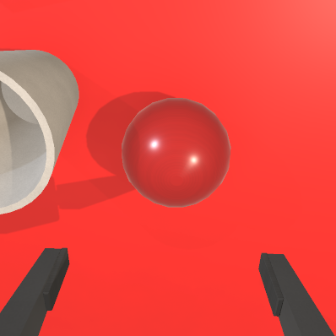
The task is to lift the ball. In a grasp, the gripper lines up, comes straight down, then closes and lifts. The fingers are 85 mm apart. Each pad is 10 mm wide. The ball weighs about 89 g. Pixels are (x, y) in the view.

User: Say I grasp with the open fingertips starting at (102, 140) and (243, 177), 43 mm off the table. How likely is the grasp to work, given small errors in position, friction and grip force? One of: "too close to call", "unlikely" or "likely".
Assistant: too close to call
